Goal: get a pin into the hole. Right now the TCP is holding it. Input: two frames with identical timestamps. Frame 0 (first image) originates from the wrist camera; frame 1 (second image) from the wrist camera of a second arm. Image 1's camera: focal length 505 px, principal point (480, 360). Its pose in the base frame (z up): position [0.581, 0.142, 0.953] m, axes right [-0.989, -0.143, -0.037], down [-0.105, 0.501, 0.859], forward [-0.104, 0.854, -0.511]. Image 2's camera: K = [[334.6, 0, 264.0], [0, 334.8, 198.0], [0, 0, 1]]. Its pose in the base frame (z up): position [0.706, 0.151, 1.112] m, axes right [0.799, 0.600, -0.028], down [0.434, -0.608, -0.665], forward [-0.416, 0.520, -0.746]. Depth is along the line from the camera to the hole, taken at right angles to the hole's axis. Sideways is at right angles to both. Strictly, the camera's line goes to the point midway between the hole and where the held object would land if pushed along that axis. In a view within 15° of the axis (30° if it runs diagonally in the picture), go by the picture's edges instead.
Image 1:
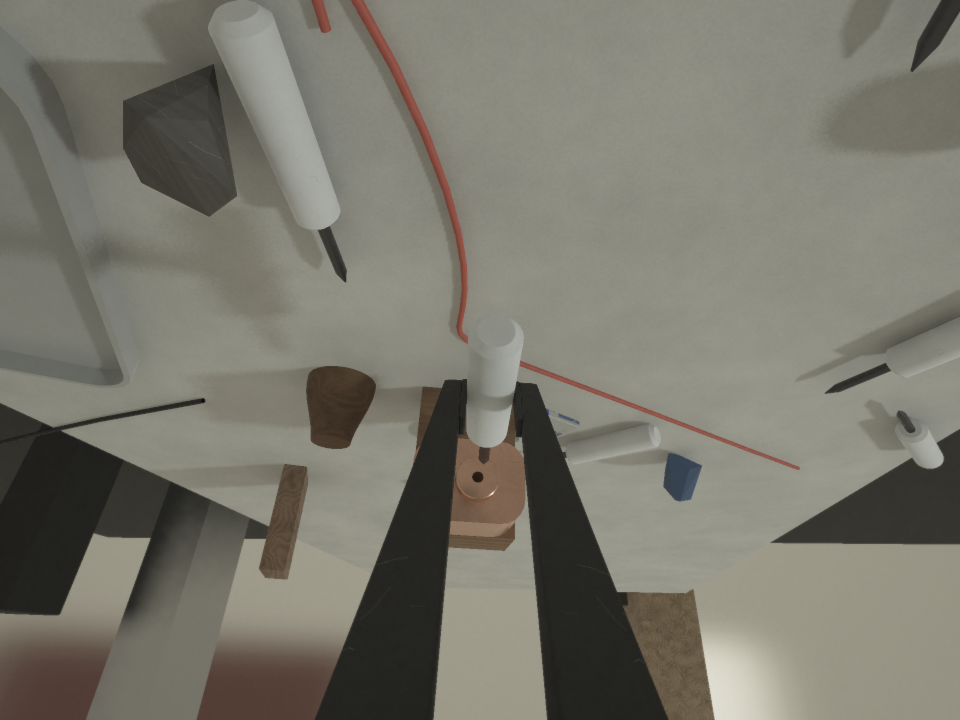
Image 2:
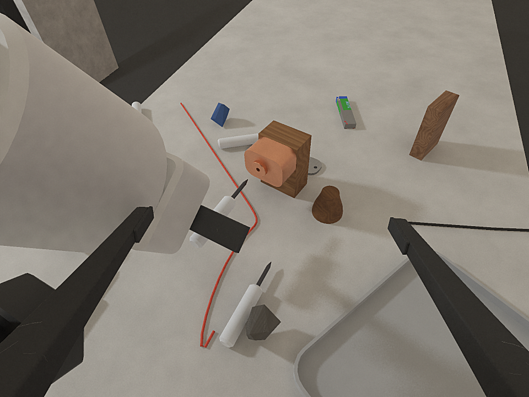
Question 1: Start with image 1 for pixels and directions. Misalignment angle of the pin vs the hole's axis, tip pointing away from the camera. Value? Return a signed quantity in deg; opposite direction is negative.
0

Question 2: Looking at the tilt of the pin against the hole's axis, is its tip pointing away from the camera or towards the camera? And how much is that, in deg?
0°

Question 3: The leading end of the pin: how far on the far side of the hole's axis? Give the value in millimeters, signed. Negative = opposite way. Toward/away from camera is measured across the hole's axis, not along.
-0.1

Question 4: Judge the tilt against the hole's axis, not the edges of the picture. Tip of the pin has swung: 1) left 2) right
2

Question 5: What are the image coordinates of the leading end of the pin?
(483, 463)

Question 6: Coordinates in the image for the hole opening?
(477, 477)

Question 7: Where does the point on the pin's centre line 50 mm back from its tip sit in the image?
(490, 396)

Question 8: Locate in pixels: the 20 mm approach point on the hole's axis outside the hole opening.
(484, 459)

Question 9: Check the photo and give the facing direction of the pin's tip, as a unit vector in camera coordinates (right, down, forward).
[-0.03, 0.54, 0.84]

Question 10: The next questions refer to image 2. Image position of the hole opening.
(258, 169)

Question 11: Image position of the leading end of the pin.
(247, 179)

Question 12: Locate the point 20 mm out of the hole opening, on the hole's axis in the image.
(245, 182)

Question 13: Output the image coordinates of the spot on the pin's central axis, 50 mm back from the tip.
(216, 217)

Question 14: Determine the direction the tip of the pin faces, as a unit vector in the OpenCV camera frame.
[0.50, -0.67, 0.54]

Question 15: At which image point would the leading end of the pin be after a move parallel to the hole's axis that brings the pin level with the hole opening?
(257, 169)

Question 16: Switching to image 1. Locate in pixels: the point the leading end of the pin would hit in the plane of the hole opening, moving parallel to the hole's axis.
(478, 477)
